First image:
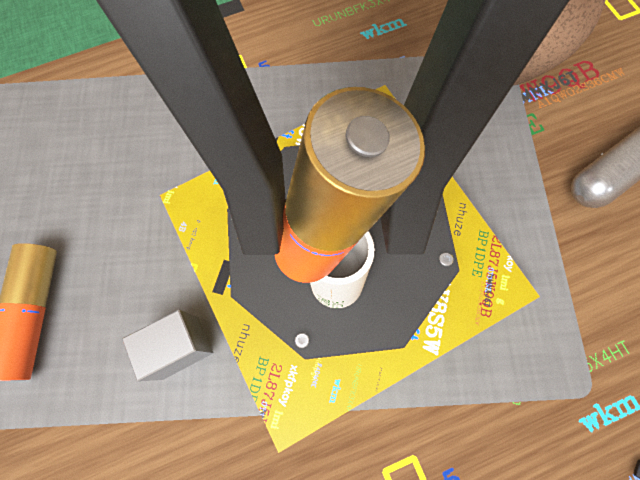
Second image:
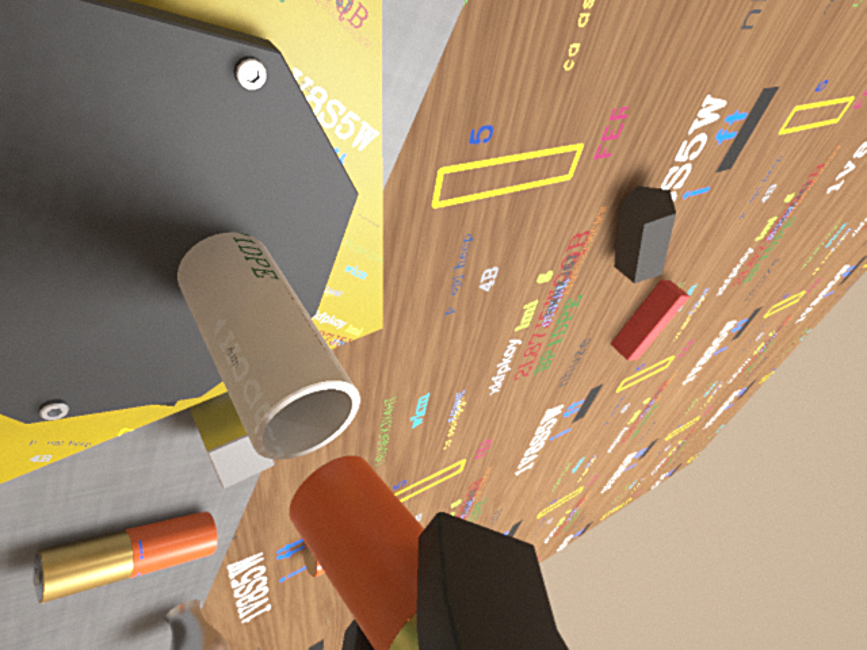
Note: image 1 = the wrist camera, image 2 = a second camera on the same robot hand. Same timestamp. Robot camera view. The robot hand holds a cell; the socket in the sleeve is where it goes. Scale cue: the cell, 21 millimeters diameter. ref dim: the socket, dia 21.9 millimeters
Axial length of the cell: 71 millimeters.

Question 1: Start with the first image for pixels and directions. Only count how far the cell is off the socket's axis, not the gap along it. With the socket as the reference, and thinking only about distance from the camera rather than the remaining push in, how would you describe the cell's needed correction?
Further from the camera
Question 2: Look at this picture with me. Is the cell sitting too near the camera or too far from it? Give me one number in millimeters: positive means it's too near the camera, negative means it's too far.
+4 mm
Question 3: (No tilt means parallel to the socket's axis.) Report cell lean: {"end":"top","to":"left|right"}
{"end":"top","to":"right"}
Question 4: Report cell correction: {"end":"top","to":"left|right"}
{"end":"top","to":"left"}
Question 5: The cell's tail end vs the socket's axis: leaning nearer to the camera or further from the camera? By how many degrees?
nearer, 1 degree
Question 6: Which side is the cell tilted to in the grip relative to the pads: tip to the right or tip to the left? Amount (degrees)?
left, 12 degrees
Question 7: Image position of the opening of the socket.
[338, 248]
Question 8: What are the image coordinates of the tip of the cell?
[306, 251]
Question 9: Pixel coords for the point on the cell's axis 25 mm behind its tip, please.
[319, 226]
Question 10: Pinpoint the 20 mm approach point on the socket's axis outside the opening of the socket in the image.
[339, 230]
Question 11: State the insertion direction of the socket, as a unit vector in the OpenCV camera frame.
[0.03, 0.31, 0.95]
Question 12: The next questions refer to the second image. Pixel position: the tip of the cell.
[330, 491]
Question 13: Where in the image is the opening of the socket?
[309, 422]
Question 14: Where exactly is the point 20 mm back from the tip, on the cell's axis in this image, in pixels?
[379, 555]
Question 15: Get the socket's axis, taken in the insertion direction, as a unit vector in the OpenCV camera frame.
[-0.53, -0.65, 0.54]
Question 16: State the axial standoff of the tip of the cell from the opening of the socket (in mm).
12 mm
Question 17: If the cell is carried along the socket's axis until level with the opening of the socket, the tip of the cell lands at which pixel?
[309, 451]
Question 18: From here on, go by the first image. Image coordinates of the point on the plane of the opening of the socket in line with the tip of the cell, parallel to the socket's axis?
[308, 260]
